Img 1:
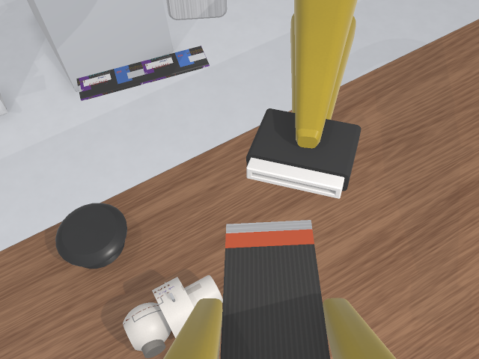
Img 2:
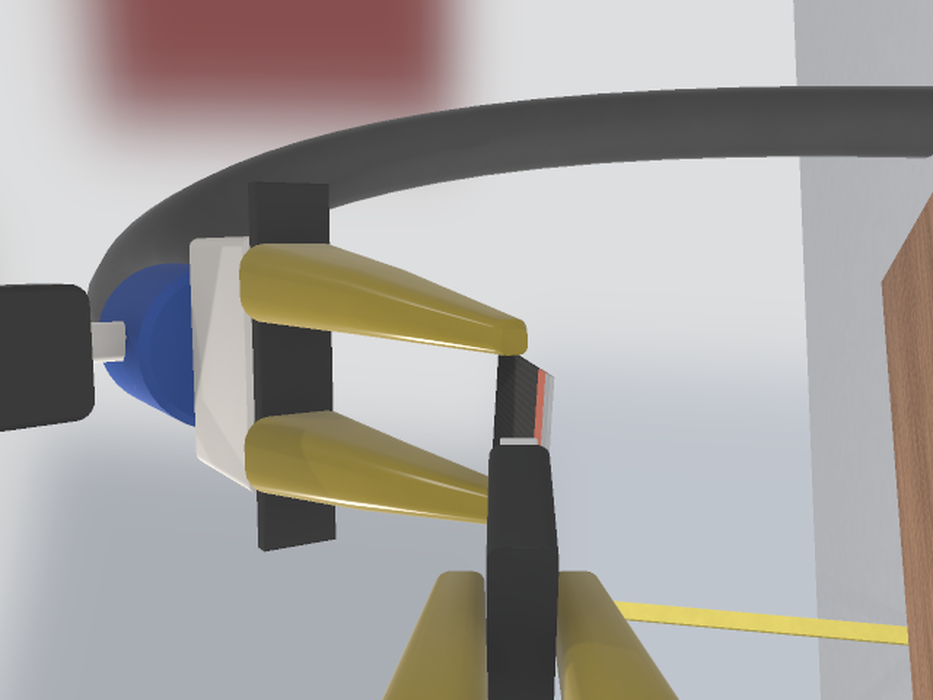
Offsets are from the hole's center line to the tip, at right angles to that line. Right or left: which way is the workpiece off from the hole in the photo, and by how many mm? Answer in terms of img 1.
Left, 3.1 mm
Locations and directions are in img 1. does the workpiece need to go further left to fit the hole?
no
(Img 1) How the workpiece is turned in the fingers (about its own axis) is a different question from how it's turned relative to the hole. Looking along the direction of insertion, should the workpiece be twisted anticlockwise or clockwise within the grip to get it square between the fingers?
clockwise
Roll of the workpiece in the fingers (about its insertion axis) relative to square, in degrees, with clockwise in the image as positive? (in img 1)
-3.8°
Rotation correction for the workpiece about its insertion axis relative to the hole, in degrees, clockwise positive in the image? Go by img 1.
+4.4
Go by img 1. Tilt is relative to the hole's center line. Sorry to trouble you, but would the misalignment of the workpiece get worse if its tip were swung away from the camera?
Yes
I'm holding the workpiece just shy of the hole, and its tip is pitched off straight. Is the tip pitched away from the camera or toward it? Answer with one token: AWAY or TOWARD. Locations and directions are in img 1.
AWAY
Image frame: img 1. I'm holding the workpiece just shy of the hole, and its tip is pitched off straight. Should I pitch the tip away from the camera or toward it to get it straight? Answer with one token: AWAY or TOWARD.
TOWARD
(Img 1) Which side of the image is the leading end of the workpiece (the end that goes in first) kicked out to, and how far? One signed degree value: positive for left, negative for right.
15.6°
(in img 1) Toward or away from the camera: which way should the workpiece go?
Toward the camera
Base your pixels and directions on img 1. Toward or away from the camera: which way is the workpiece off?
Away from the camera
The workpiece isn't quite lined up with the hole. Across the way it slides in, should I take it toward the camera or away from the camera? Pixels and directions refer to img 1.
toward
